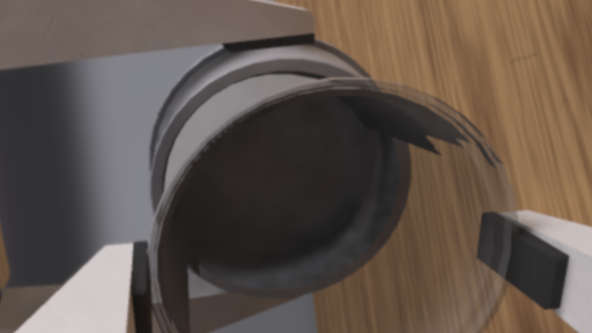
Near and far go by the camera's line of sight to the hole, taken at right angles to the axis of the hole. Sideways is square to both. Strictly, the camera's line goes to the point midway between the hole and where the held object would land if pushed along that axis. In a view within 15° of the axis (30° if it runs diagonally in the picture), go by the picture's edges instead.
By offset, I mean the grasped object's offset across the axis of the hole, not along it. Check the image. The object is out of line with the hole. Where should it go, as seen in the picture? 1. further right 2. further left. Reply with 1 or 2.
1
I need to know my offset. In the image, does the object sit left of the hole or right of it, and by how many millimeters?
Left of it, 1.0 mm
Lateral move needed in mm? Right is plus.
1.0 mm
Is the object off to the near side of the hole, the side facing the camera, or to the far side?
near
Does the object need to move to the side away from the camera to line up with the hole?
Yes
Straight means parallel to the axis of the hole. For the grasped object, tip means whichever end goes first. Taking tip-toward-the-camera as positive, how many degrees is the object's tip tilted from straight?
-3.9 degrees
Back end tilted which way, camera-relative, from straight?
Toward the camera.
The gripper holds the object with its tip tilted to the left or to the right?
The tip is tilted to the left.
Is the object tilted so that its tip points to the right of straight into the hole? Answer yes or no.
no
